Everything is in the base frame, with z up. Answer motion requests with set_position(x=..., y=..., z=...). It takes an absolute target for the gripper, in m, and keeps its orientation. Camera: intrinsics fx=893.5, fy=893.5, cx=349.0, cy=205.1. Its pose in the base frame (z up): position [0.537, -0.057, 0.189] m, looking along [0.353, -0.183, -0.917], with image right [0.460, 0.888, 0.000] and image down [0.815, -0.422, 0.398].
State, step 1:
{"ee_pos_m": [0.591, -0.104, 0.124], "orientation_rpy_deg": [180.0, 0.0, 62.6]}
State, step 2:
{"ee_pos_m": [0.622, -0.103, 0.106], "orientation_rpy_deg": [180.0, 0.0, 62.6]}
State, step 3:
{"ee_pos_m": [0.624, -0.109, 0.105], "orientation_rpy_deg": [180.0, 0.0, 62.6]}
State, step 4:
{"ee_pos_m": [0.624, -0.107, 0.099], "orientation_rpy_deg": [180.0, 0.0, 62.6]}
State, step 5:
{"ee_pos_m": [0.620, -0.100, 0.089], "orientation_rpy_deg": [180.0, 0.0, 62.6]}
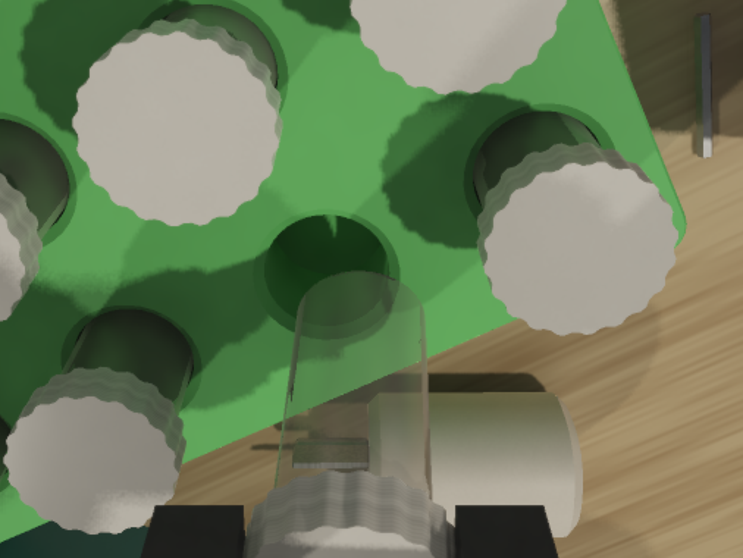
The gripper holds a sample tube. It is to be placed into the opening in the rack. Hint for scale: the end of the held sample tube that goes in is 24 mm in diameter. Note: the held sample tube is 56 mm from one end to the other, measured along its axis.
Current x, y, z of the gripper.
[0.620, -0.100, 0.089]
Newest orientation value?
[180.0, 0.0, 62.6]
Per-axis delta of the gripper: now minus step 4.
[-0.004, 0.007, -0.010]
